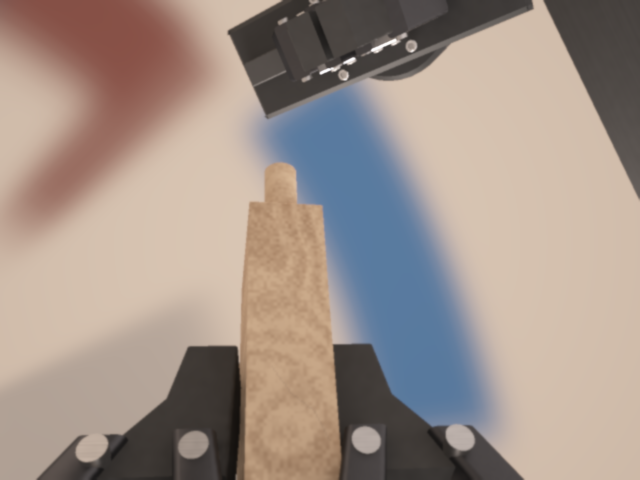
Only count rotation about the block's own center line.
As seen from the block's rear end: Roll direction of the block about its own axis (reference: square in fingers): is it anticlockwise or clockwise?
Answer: Clockwise
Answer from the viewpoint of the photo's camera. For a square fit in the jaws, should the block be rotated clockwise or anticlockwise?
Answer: Anticlockwise
